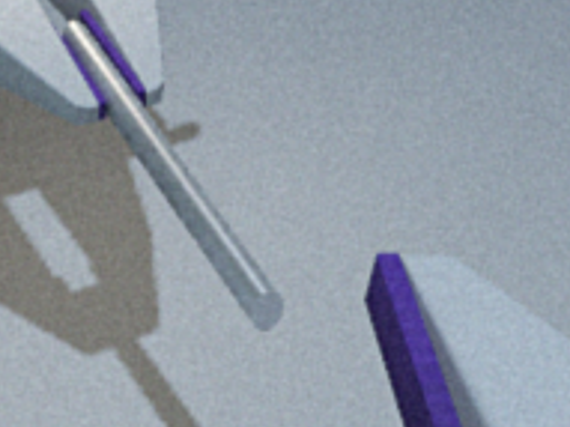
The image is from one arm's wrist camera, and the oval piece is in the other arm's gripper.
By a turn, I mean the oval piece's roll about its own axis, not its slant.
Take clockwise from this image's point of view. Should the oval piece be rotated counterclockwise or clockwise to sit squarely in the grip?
clockwise
